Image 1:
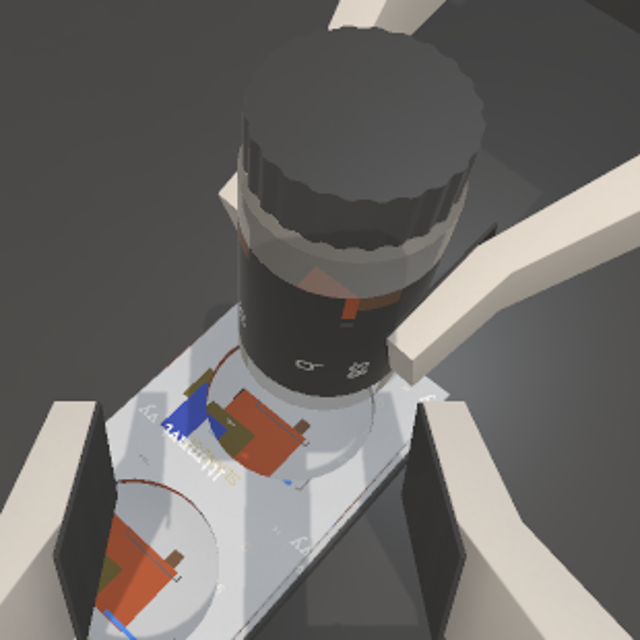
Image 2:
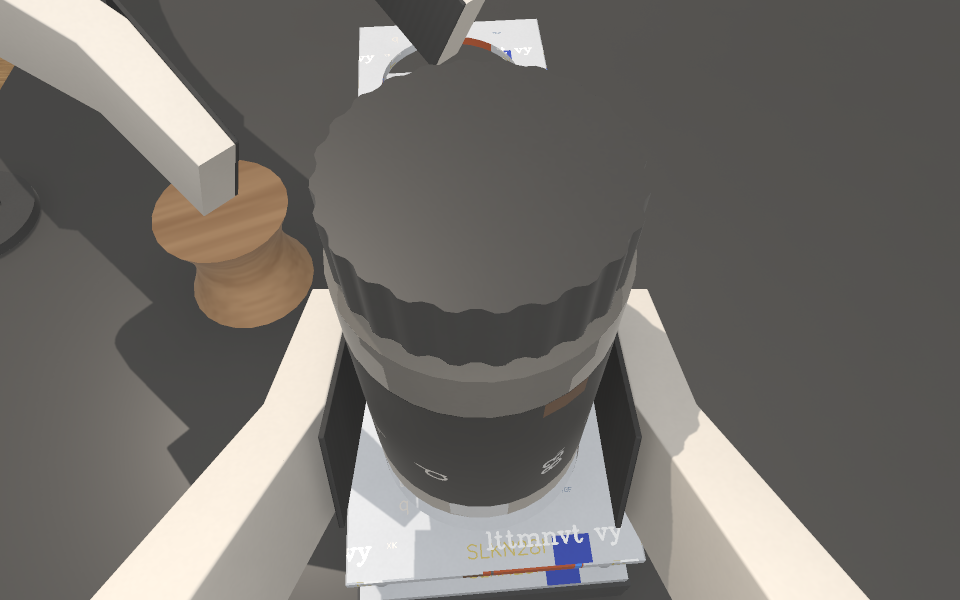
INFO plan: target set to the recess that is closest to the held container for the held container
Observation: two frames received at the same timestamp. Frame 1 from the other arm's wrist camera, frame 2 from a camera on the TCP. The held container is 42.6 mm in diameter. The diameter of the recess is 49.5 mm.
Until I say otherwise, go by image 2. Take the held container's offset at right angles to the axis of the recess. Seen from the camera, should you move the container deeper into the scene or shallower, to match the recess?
Deeper

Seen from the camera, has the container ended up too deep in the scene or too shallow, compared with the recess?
Too shallow
